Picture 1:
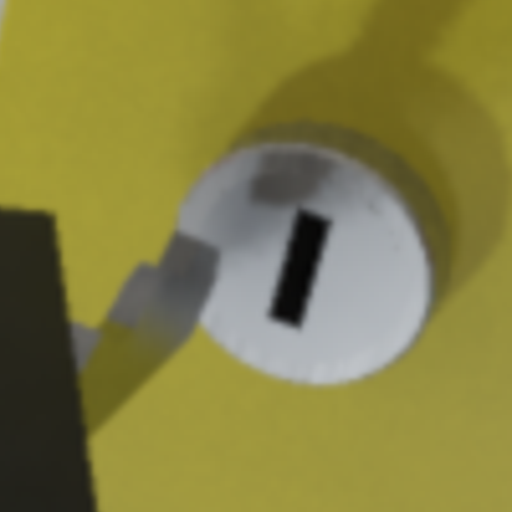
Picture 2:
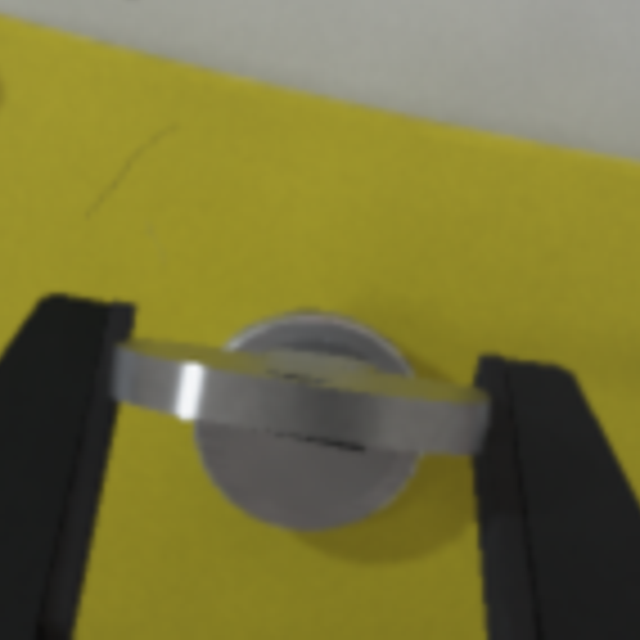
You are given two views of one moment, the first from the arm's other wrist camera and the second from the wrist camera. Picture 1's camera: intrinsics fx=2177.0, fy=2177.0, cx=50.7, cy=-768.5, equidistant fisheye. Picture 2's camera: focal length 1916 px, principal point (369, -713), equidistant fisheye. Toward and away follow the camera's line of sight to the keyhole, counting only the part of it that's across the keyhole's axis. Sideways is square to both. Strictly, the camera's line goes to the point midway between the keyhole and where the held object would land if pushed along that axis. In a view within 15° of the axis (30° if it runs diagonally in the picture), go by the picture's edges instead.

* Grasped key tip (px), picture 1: (204, 260)
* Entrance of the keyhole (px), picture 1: (299, 269)
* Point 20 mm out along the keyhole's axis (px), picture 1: (187, 408)
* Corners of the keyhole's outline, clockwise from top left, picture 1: (297, 206), (333, 219), (301, 330), (266, 317)
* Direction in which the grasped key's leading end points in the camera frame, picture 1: [0.53, -0.09, 0.85]
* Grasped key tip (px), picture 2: (328, 367)
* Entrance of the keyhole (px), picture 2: (310, 426)
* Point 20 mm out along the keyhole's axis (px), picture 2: (317, 478)
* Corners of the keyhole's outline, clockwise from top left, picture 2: (257, 399), (370, 423), (363, 452), (250, 428)
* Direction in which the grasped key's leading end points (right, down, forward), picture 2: [0.03, 0.49, 0.87]
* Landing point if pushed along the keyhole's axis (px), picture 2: (327, 361)
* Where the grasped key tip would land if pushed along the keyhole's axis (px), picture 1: (222, 240)
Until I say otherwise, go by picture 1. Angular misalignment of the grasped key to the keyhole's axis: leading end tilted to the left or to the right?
Right
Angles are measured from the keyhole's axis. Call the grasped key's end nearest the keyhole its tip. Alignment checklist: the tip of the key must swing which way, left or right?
left
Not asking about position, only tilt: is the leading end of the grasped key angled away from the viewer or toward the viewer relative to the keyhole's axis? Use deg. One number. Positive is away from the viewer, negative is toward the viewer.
-7
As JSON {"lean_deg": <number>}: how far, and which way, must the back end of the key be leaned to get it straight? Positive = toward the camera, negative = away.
{"lean_deg": 7}
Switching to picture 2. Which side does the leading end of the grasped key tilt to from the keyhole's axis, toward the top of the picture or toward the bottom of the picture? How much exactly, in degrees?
Down, 7°
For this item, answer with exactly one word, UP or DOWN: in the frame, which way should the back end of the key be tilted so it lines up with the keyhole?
DOWN
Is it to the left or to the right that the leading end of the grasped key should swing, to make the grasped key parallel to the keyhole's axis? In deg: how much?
Left, 5°
